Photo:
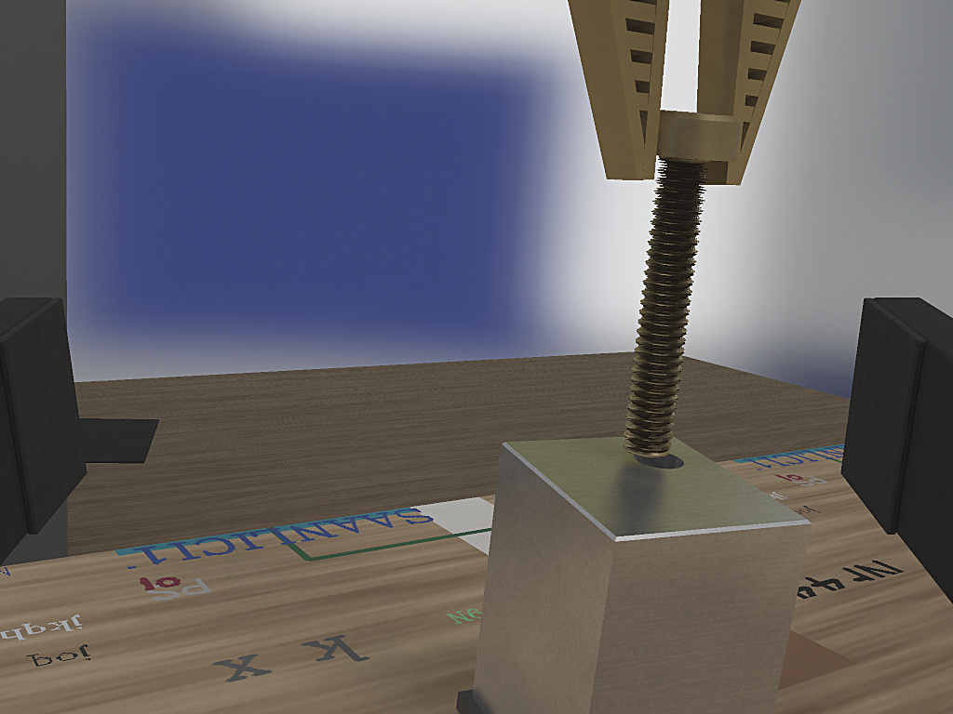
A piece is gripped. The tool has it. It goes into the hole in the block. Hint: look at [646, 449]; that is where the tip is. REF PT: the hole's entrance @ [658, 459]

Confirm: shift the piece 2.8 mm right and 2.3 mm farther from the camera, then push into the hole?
Yes. It's already straight, so go ahead.
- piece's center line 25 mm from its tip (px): [661, 330]
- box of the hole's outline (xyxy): [633, 450, 683, 468]
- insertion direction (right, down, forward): [-0.10, 0.96, 0.26]
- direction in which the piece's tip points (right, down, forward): [-0.08, 0.96, 0.26]
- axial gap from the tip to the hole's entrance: 2.4 mm
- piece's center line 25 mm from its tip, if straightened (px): [664, 330]
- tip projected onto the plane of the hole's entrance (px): [644, 460]
